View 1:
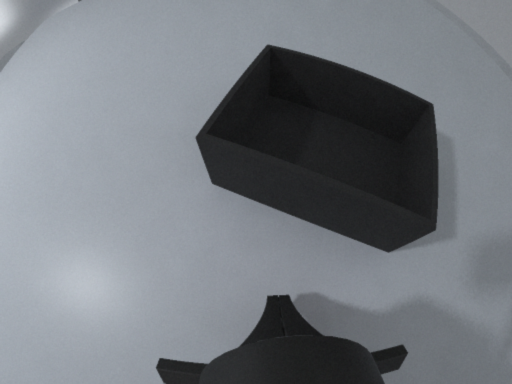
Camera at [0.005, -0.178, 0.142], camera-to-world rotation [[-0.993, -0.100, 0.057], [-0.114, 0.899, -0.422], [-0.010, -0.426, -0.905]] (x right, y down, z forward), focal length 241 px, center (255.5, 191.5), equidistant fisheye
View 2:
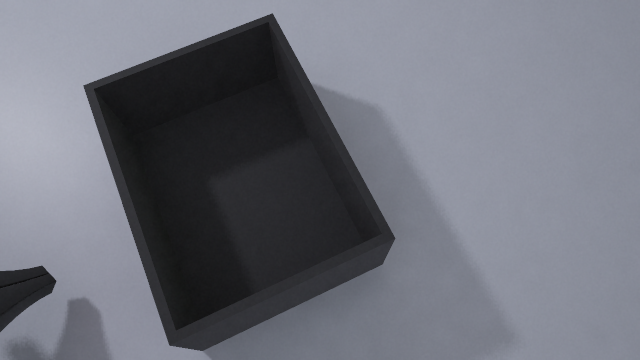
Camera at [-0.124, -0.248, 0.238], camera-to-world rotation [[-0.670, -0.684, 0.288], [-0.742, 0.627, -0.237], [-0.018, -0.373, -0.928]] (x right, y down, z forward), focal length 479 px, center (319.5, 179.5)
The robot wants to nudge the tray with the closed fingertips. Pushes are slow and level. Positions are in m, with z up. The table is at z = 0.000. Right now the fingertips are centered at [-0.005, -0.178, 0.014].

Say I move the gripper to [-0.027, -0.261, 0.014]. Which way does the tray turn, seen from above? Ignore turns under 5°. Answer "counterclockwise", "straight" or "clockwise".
straight

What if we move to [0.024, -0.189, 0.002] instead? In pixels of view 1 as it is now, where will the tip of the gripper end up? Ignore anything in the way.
[227, 274]

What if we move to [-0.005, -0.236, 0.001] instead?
[284, 206]

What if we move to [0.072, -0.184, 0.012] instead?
[144, 267]
